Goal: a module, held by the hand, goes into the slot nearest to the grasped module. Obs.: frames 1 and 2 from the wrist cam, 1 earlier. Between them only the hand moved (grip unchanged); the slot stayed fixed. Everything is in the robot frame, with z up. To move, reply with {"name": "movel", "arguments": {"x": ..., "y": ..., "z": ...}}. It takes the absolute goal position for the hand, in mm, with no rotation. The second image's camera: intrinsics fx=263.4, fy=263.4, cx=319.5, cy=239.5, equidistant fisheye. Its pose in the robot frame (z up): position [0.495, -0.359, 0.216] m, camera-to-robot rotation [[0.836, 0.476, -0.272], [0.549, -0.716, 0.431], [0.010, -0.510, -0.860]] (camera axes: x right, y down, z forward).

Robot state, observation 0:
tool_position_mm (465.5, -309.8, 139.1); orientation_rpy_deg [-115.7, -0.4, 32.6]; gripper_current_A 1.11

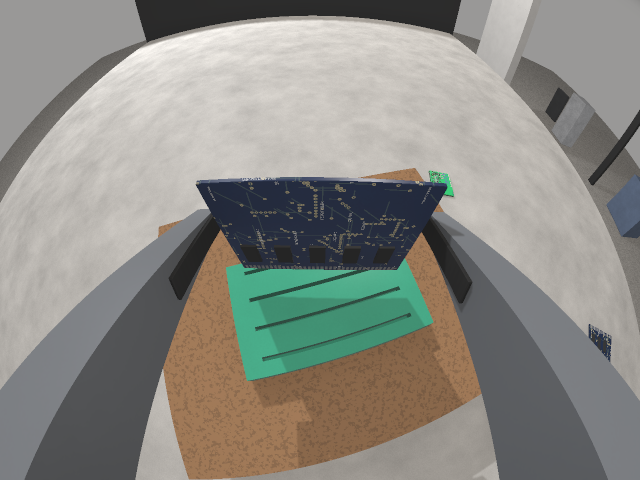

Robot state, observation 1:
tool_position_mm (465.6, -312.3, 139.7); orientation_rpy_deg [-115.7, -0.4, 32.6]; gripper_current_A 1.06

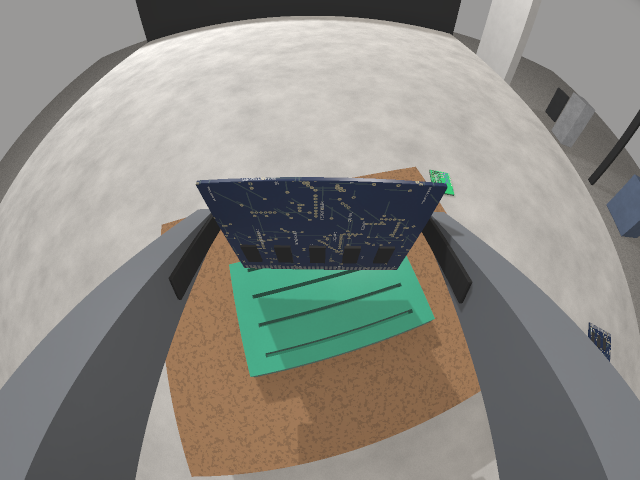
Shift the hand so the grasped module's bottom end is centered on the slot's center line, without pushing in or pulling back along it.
{"name": "movel", "arguments": {"x": 467.8, "y": -312.3, "z": 139.7}}
